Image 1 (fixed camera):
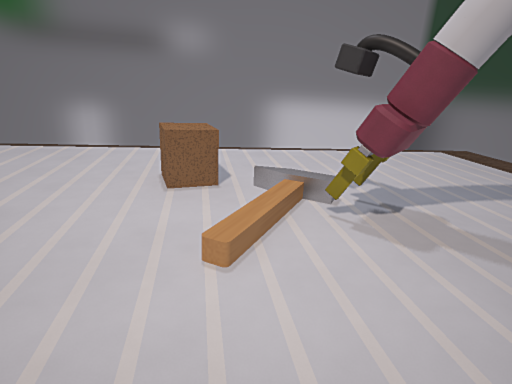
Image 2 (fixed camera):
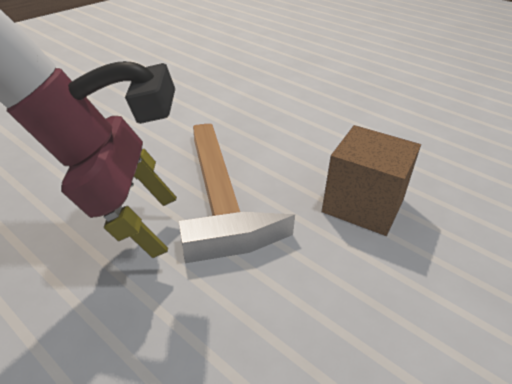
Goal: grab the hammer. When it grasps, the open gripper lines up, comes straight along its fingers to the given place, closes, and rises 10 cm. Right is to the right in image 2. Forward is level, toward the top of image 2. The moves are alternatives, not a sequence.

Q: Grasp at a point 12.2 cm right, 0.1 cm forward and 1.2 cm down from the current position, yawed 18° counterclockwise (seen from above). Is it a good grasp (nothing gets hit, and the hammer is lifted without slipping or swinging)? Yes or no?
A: No

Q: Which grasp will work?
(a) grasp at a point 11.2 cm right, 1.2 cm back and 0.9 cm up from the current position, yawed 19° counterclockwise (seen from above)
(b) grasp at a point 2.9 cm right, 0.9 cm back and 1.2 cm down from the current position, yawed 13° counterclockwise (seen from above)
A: (b)

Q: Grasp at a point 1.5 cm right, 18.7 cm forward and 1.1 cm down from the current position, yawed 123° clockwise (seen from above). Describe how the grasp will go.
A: It slips out as the fingers close.

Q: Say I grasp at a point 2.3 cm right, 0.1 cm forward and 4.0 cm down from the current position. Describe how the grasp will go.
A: A finger hits the table on the way in.

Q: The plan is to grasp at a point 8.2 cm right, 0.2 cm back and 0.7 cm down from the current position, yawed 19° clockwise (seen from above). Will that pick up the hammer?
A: Yes

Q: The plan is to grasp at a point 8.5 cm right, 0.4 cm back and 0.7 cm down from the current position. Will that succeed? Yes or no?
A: Yes

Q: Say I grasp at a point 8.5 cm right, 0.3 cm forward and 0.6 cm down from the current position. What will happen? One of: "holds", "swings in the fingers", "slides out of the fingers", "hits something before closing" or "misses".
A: holds
